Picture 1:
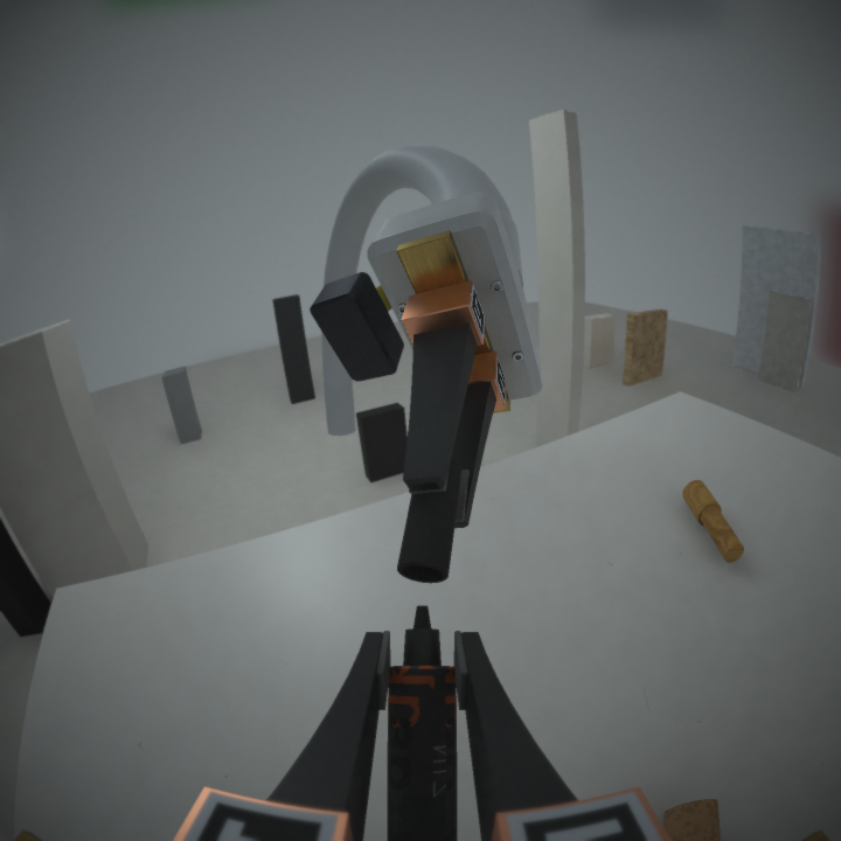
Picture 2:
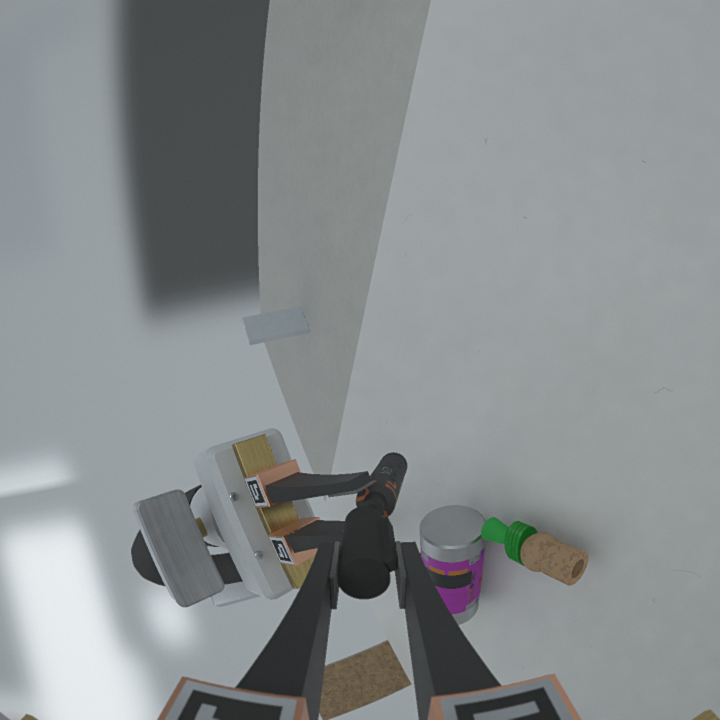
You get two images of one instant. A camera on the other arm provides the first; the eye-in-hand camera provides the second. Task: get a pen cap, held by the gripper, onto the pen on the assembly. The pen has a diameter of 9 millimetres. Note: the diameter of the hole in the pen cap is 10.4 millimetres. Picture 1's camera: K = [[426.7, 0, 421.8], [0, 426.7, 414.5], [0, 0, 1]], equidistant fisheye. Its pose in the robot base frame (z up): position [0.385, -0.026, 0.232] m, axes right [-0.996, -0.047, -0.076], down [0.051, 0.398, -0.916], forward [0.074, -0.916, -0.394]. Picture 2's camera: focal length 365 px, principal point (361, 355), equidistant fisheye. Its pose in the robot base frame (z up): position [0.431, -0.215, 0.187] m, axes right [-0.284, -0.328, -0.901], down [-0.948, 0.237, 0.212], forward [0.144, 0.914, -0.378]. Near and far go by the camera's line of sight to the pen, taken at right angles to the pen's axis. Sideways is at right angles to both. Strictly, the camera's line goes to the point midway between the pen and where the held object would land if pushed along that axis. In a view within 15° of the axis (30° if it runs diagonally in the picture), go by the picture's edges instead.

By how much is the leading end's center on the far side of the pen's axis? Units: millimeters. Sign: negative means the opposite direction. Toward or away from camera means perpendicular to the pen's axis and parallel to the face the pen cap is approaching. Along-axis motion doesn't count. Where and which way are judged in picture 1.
0.0
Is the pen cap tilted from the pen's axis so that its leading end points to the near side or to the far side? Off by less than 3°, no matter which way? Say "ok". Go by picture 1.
Near side
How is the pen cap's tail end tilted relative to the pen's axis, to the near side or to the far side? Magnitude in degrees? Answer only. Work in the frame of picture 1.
Far side, 7°
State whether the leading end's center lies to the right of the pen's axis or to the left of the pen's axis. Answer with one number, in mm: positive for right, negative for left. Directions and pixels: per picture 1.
0.0
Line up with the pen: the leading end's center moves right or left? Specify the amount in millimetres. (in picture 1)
0.0 mm
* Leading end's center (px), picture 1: (422, 574)
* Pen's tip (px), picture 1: (422, 606)
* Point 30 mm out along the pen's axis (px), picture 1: (422, 495)
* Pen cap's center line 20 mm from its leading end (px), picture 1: (433, 506)
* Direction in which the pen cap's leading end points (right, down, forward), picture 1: [-0.15, 0.73, -0.67]
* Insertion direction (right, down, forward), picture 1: [0.00, 0.81, -0.58]
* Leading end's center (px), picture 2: (364, 523)
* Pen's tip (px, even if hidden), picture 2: (368, 515)
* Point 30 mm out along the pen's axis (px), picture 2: (350, 550)
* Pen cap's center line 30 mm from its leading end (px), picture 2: (364, 573)
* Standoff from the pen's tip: 8.3 mm
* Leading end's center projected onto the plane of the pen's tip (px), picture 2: (368, 515)
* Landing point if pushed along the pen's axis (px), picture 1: (422, 606)
